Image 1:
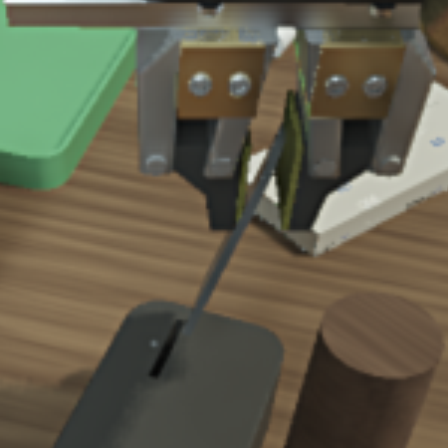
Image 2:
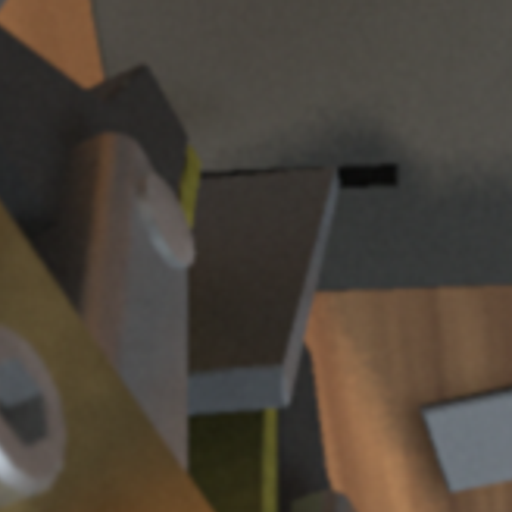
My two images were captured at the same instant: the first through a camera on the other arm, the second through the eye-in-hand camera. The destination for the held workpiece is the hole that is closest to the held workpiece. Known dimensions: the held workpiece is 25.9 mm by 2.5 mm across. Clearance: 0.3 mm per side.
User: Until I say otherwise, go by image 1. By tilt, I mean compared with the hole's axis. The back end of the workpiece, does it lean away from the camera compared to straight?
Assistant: No
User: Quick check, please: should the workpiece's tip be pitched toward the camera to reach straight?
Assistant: Yes
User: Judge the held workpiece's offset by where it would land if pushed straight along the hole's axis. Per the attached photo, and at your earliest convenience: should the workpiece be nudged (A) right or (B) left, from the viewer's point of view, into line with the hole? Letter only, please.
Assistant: B
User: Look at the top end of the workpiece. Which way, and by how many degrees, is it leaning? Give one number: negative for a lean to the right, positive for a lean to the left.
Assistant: -15.4°
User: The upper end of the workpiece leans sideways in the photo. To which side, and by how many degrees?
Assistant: Right, 15.4°
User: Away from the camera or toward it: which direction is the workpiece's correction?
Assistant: Toward the camera.
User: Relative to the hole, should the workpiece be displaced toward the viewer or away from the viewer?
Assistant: Toward the viewer
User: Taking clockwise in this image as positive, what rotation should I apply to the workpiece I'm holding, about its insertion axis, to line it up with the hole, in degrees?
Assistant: +2.9°
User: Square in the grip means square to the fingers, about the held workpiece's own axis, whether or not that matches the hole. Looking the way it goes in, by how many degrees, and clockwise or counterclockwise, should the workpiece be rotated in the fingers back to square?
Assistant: It should be rotated 18.3° counterclockwise back to square.
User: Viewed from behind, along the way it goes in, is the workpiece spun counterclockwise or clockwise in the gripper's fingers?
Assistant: clockwise
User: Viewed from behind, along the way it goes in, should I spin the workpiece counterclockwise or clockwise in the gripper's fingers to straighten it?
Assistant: counterclockwise
